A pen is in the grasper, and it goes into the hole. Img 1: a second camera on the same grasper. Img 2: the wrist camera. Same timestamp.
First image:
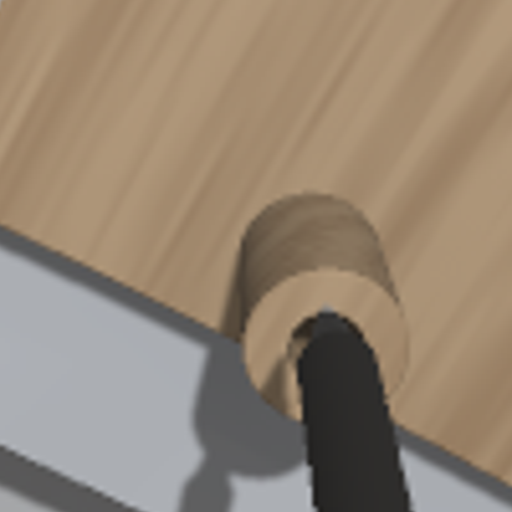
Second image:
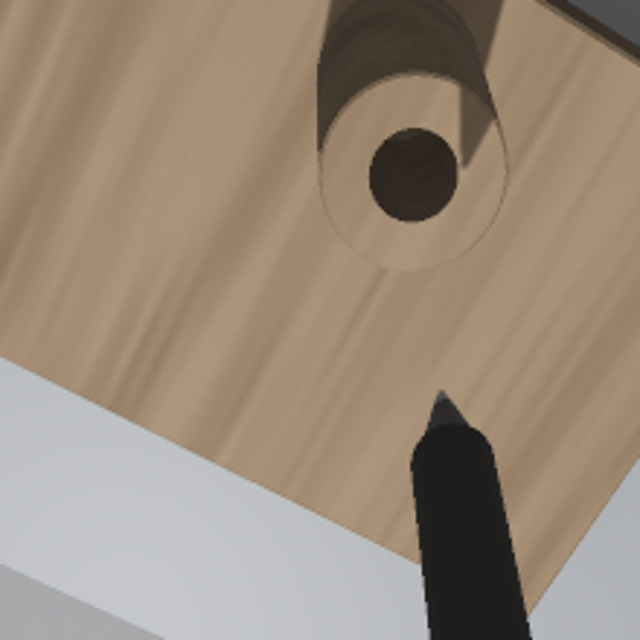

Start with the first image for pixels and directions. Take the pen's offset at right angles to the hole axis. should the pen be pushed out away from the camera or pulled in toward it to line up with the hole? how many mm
pushed out away from the camera, 15.2 mm

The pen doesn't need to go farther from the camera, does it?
Yes, it does.

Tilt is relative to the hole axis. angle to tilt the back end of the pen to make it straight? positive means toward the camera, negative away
+1.9°
